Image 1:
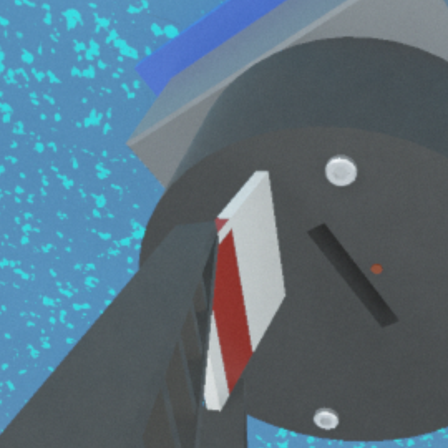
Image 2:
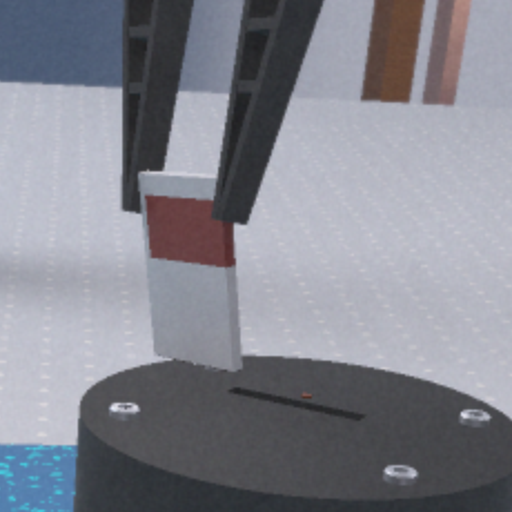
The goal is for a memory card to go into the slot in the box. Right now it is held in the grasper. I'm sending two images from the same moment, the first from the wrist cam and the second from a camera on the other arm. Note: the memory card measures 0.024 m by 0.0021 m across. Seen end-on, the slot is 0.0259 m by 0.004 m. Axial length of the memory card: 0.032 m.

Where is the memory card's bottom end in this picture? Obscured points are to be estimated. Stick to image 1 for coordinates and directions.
(271, 235)

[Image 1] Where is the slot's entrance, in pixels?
(354, 277)

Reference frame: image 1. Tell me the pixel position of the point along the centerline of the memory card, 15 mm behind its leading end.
(241, 279)

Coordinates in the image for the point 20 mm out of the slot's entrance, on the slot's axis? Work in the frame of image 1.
(342, 354)

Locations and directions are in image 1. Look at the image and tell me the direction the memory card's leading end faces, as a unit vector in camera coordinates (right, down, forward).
[0.31, -0.47, 0.83]

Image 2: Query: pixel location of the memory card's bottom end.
(197, 362)

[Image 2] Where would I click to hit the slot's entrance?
(295, 403)

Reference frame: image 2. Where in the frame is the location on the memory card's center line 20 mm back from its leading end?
(188, 246)

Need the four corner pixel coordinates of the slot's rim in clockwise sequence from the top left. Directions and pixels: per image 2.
(225, 391), (235, 386), (367, 415), (359, 420)

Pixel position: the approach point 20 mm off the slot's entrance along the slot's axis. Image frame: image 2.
(310, 289)

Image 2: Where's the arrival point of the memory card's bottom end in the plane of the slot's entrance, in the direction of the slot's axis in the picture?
(194, 390)

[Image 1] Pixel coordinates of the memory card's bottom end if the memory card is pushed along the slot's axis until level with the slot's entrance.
(276, 218)

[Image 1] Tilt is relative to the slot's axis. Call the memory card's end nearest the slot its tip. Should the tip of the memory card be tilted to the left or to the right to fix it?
The tip should be tilted to the left.

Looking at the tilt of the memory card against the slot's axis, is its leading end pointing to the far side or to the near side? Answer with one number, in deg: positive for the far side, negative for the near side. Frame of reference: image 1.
5.8

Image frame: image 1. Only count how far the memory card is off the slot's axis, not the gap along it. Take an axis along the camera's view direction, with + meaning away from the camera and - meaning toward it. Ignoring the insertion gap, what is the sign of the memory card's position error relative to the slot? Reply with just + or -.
-

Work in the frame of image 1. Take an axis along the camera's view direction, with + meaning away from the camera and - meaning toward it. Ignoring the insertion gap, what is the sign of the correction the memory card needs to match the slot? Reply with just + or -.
+

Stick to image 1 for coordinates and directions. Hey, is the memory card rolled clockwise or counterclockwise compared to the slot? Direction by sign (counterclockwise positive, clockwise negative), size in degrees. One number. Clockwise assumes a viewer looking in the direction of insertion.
-27.0

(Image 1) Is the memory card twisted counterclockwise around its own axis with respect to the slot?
no
